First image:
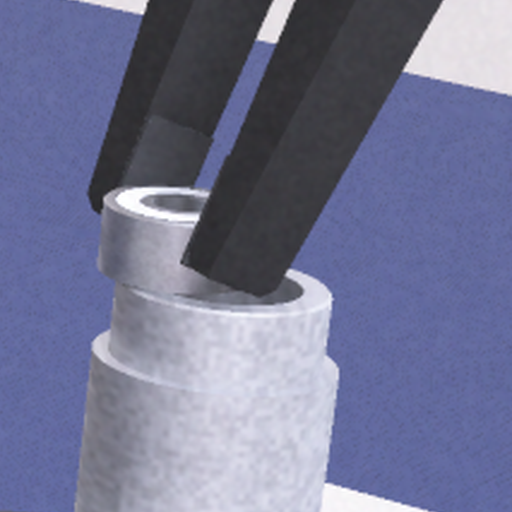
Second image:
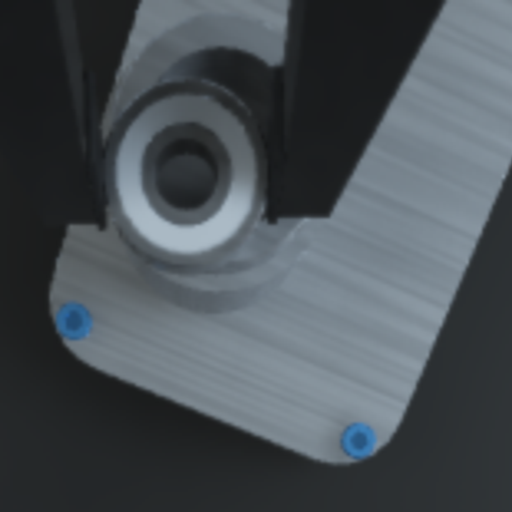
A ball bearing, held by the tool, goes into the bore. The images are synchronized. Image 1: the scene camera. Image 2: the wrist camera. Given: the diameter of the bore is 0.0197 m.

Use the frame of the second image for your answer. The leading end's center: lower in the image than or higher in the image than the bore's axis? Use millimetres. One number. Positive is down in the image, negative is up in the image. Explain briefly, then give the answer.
Leading end at [186, 188], bore at [220, 142]
Gap along the axis ≈ 0.2 mm
Pushed straight in, it lands at [186, 188]
Its miss has a component of 46.4 px down in the image
Scale that way ≈ 9.38 px/mm
Offset = 46.4 / 9.38 = 4.9 mm
=> +4.9

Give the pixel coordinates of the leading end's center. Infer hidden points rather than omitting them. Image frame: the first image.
[174, 272]

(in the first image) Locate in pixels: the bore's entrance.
[224, 282]

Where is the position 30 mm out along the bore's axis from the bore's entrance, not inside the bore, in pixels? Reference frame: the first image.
[253, 43]

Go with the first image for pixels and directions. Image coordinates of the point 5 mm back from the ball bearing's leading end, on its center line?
[178, 233]

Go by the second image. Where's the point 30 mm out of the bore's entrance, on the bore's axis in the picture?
[228, 69]

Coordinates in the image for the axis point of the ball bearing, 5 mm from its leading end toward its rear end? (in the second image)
[186, 180]

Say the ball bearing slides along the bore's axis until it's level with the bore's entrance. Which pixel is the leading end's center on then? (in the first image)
[173, 274]

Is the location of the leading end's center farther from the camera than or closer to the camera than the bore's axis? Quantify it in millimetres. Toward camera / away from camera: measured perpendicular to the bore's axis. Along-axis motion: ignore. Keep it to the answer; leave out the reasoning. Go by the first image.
1.3 mm farther

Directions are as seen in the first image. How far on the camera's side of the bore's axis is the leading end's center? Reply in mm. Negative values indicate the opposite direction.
-1.3
